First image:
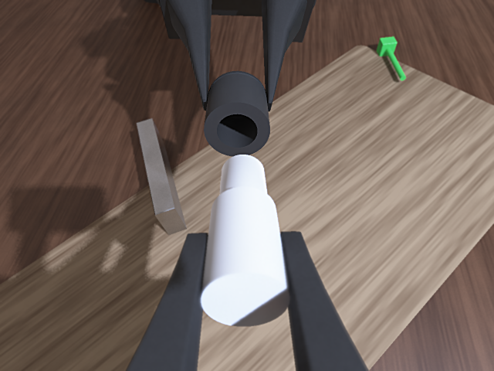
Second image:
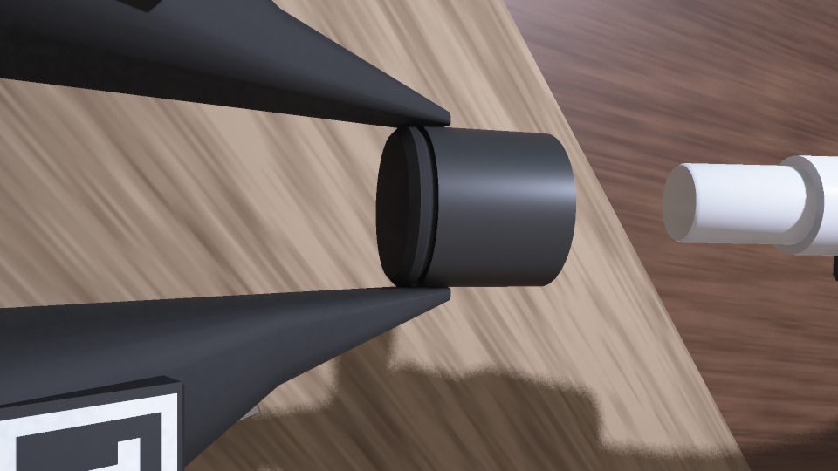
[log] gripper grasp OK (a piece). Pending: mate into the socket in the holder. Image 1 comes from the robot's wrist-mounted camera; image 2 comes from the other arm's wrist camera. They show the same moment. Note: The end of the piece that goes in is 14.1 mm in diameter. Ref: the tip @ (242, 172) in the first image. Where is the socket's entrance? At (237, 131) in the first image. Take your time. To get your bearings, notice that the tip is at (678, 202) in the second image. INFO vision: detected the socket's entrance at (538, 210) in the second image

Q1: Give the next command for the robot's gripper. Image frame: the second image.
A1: Tilt the piece's rear end 11° farther from the camera, pivoting on its tip. Move the piece 2.0 mm down in the image and 2.4 mm farther from the camera. Then slide it straight in.
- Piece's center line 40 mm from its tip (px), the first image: (244, 268)
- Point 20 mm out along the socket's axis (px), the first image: (236, 166)
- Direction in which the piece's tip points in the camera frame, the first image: [-0.02, -0.57, 0.82]
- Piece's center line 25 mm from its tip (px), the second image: (813, 205)
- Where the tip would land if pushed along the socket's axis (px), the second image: (545, 198)
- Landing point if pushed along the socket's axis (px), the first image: (242, 126)
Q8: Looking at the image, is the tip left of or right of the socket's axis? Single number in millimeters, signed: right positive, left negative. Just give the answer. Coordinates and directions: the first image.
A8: 1.9
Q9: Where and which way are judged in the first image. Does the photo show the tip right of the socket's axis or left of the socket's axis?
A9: Right
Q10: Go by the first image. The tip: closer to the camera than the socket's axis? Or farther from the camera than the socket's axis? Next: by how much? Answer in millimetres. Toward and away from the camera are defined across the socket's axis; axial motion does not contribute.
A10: Closer, 2.5 mm
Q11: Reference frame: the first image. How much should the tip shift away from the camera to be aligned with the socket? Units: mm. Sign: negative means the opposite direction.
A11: 2.5
